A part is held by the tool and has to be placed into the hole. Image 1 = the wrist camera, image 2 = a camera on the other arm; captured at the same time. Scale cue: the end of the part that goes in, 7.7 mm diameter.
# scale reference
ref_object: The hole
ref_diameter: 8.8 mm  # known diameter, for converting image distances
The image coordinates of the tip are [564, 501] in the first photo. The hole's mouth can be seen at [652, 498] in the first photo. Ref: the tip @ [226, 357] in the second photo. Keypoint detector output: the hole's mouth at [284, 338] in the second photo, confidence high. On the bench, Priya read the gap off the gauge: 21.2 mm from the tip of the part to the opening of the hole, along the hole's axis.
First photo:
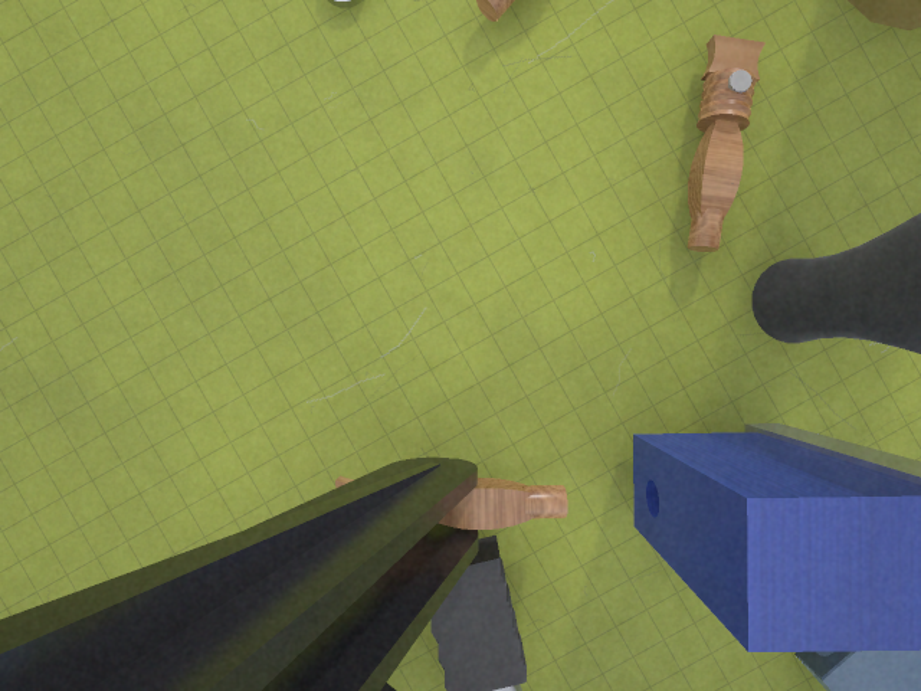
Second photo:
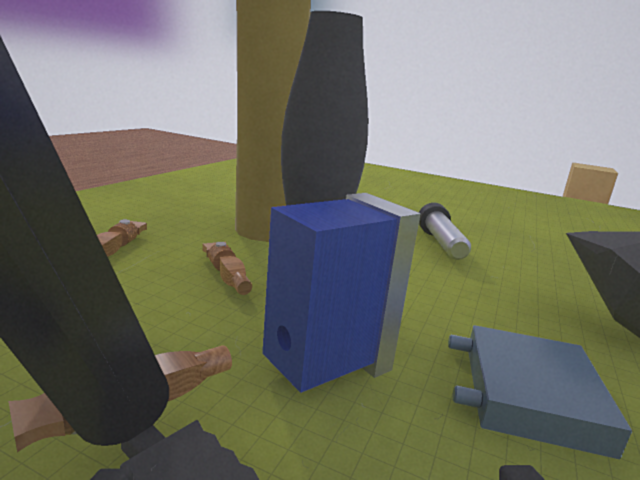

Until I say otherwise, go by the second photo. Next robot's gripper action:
It's lined up and straight, so push it straight in.

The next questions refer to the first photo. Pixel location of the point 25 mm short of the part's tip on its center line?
[461, 503]

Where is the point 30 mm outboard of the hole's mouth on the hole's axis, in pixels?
[528, 500]

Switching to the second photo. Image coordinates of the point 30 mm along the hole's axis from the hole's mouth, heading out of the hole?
[198, 364]

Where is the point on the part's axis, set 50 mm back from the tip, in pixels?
[37, 417]

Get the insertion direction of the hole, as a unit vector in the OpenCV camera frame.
[0.80, -0.14, 0.59]

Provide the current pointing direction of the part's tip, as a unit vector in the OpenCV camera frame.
[0.79, -0.14, 0.59]

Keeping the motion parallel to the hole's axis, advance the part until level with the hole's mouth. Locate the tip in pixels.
[284, 339]

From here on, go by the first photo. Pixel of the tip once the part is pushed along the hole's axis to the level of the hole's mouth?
[652, 500]
